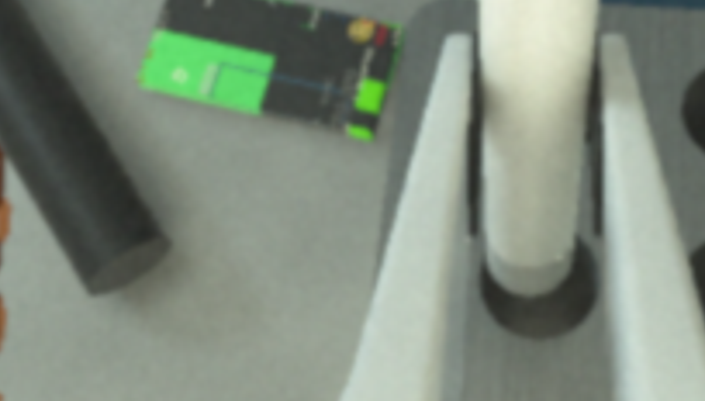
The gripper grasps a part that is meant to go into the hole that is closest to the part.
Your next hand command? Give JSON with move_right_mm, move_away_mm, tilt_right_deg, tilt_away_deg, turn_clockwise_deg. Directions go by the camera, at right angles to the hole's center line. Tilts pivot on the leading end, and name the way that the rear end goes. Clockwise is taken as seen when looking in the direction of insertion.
{"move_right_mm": 1.3, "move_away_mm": 0.5, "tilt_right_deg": -1, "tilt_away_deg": -1, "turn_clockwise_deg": 0}

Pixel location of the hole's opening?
(539, 279)

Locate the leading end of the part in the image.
(529, 256)

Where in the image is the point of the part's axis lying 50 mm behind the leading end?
(535, 78)

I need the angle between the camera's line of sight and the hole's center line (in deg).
18 degrees

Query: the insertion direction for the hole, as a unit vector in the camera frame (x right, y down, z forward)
[0.00, 0.50, 0.86]

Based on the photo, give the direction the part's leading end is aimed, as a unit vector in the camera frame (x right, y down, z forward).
[-0.02, 0.52, 0.85]

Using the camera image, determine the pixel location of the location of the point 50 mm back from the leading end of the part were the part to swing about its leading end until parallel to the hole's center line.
(527, 87)

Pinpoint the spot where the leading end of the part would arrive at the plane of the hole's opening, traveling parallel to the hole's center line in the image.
(529, 283)
